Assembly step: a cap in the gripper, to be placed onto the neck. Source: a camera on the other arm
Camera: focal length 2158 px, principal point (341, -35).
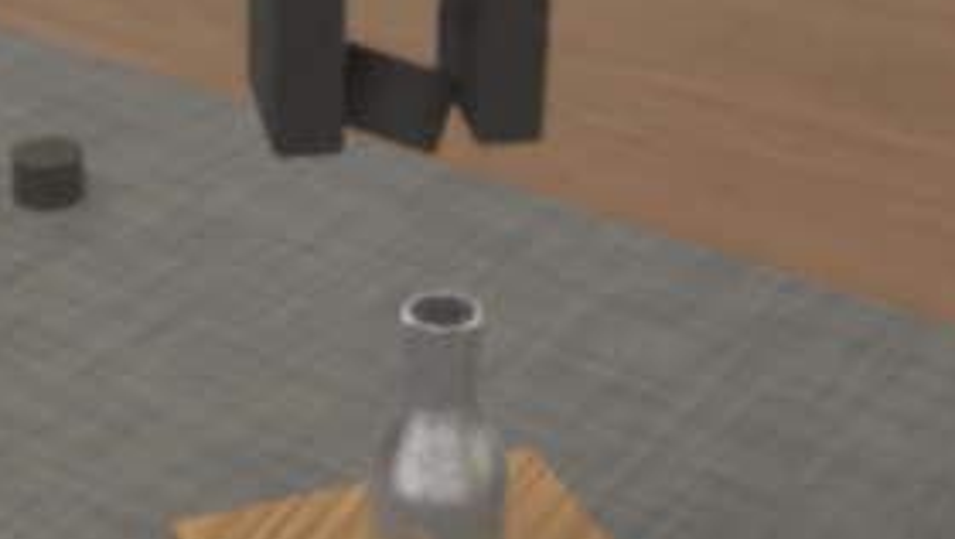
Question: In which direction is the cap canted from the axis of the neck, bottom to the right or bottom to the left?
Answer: left
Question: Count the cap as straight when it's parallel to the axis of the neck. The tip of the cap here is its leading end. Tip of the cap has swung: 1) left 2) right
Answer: 1
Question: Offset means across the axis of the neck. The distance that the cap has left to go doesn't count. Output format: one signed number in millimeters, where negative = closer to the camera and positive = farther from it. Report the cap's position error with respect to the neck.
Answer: -2.7
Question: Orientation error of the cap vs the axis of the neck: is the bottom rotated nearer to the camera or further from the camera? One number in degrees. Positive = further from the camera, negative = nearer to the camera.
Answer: -23
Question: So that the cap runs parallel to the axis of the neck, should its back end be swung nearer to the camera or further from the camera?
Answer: nearer
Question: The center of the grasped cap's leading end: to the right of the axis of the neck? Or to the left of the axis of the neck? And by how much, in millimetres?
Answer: 9.5 mm left
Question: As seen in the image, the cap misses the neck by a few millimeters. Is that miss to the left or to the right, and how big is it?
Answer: To the left, 9.5 mm
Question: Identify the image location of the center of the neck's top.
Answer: (442, 310)
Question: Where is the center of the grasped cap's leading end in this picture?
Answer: (378, 136)
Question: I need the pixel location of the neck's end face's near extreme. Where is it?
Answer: (442, 330)
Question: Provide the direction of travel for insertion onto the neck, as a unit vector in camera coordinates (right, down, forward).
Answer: [-0.01, 0.94, 0.34]
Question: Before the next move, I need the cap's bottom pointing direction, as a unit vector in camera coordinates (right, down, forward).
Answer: [-0.32, 0.95, -0.04]
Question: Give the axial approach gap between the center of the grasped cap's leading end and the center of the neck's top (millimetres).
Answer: 27.7
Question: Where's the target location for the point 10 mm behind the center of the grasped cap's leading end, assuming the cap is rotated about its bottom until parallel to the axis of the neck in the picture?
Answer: (380, 68)
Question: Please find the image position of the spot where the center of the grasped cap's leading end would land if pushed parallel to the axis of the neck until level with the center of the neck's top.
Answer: (375, 317)
